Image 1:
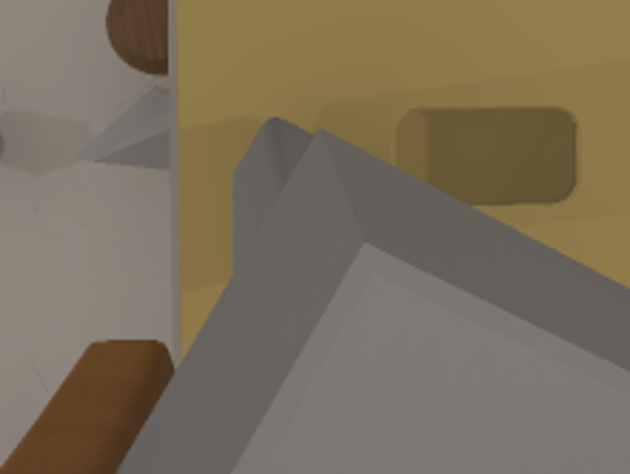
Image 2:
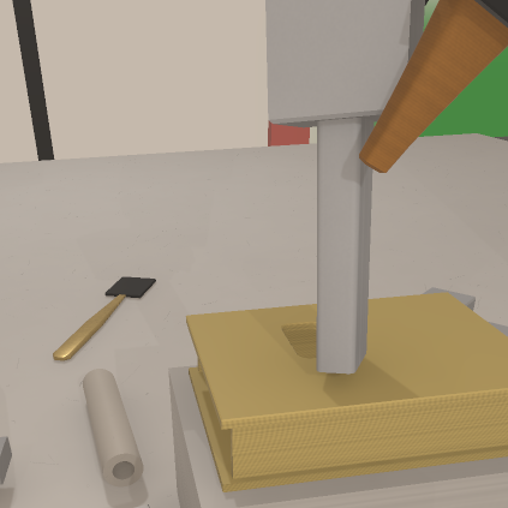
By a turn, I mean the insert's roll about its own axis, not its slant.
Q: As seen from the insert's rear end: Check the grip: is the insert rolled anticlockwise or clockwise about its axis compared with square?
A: Clockwise
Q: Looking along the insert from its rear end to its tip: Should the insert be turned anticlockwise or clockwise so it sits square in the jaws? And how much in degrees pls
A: 31° anticlockwise
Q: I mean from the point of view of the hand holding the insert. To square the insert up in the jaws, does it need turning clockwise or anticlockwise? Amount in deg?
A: 31° anticlockwise
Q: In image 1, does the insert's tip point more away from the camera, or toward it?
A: Away
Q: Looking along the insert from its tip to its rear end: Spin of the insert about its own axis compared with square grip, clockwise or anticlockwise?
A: Anticlockwise
